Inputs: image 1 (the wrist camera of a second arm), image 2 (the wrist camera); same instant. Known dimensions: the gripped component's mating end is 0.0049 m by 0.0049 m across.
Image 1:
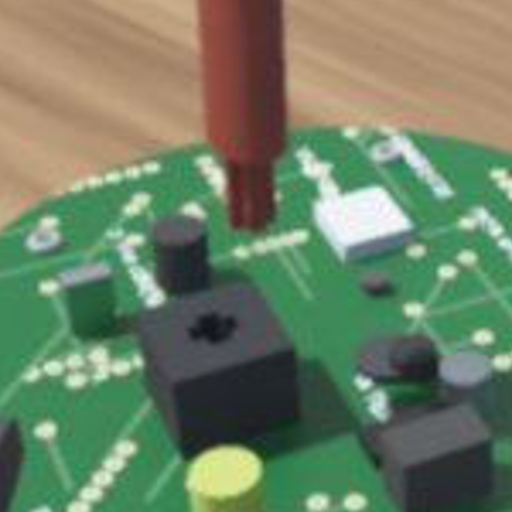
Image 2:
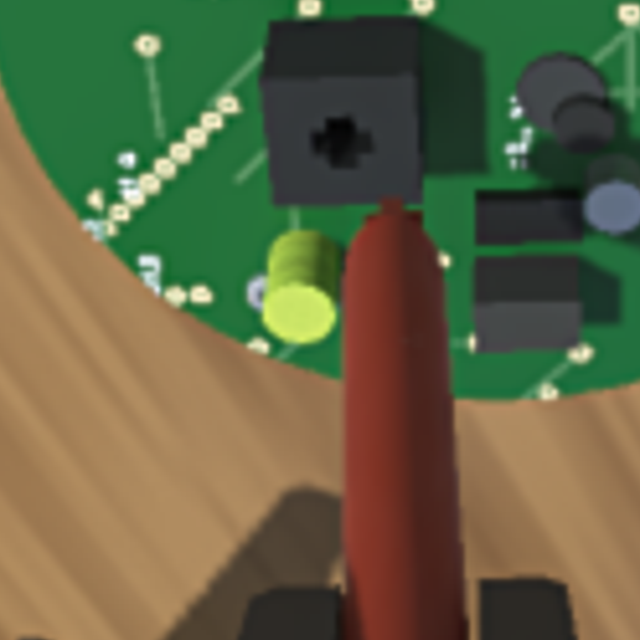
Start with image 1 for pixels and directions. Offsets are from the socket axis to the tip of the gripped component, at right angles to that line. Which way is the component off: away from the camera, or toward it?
away

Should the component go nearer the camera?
Yes

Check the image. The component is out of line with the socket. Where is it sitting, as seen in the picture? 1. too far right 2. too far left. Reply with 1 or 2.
1

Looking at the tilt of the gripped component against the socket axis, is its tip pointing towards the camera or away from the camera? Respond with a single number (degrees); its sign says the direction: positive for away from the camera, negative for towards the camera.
-6

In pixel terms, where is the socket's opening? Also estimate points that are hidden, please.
(214, 328)

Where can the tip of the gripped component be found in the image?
(251, 223)

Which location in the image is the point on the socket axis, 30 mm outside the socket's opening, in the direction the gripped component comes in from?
(187, 83)

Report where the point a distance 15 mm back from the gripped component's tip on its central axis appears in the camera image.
(244, 90)

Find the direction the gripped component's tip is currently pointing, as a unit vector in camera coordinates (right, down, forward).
[-0.04, 0.90, 0.43]

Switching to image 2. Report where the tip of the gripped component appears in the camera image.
(393, 222)

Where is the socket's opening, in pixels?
(341, 142)

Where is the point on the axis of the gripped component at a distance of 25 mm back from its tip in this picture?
(398, 388)

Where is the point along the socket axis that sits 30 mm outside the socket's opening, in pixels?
(316, 355)

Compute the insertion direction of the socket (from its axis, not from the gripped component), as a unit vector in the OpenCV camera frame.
[0.00, -0.59, 0.81]

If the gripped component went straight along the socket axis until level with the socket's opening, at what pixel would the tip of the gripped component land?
(399, 143)

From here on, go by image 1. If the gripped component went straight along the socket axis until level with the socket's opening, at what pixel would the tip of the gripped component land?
(259, 316)
